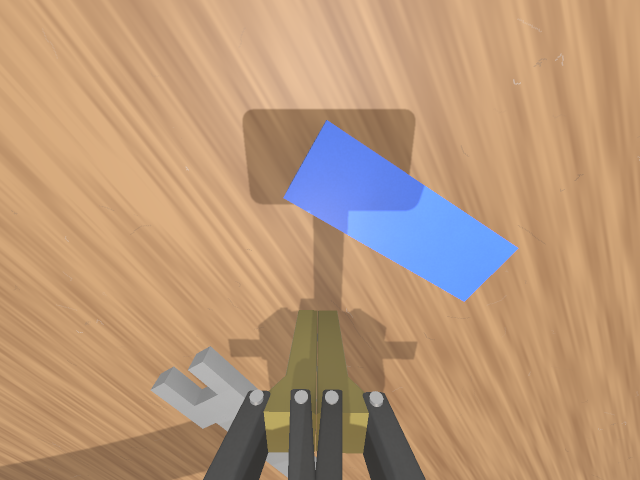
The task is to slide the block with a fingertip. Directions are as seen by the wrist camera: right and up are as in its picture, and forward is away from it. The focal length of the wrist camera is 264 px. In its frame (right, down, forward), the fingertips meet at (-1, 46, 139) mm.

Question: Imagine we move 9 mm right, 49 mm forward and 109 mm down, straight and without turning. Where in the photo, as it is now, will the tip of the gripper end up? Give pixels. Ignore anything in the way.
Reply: (330, 457)

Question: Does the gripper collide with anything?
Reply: No

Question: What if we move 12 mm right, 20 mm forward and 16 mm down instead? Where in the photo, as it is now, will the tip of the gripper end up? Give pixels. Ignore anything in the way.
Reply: (338, 343)
